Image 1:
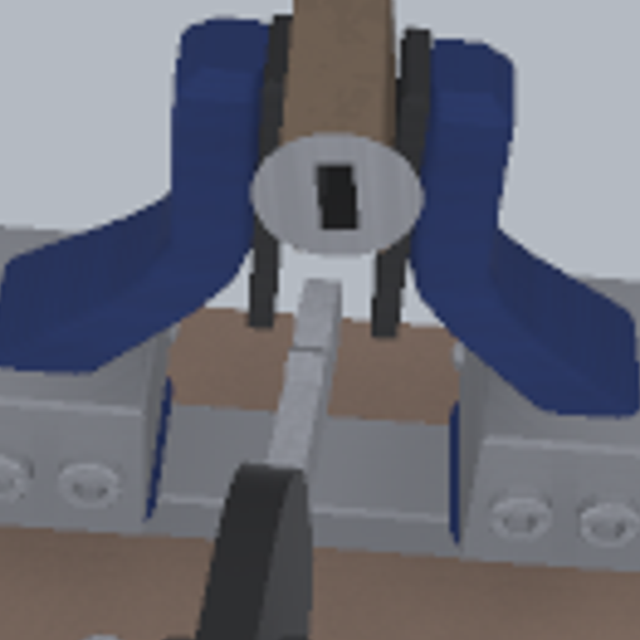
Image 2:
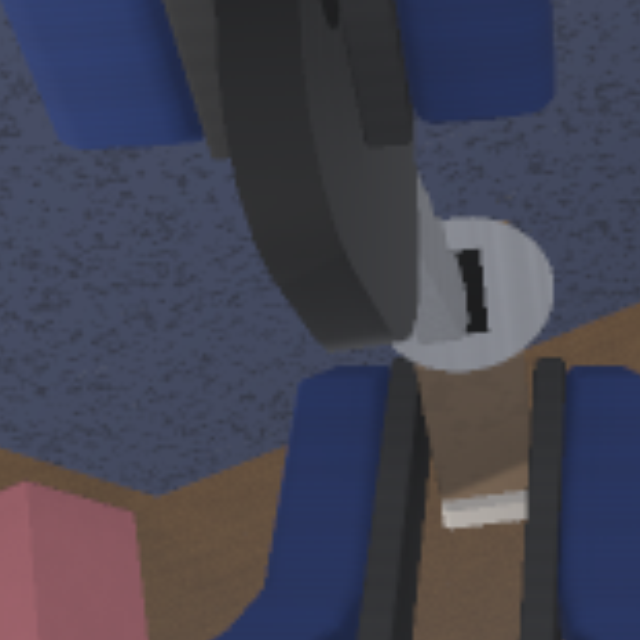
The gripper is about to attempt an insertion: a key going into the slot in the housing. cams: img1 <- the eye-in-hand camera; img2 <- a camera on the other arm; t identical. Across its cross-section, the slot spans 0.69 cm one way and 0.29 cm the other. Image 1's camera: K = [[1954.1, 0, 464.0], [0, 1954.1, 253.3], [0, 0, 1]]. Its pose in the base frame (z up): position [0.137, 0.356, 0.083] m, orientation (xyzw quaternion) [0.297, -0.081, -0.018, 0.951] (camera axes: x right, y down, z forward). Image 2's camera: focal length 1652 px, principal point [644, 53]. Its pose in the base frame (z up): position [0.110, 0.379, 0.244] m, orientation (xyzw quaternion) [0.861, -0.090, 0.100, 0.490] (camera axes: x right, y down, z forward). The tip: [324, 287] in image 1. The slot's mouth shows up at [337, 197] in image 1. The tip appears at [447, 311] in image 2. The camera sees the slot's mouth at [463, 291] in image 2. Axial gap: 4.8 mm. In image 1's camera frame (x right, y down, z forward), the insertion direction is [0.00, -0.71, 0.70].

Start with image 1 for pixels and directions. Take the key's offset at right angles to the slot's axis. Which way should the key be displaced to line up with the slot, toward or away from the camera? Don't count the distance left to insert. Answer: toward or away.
toward
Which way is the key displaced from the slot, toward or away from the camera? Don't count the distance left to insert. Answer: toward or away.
away
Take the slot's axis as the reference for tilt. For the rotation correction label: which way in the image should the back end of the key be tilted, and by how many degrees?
Right, 6°
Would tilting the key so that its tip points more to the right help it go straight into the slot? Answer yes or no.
no
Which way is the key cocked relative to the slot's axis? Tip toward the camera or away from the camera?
toward
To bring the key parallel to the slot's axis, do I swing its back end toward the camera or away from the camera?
toward
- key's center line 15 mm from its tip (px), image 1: [291, 463]
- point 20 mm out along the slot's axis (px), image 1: [324, 403]
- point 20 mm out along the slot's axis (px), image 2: [438, 110]
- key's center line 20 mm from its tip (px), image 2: [378, 173]
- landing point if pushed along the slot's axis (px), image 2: [453, 350]
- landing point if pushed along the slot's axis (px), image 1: [327, 240]
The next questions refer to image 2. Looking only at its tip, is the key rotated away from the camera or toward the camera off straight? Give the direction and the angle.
Away from the camera, 9°
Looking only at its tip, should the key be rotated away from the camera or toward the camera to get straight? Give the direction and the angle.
Toward the camera, 9°
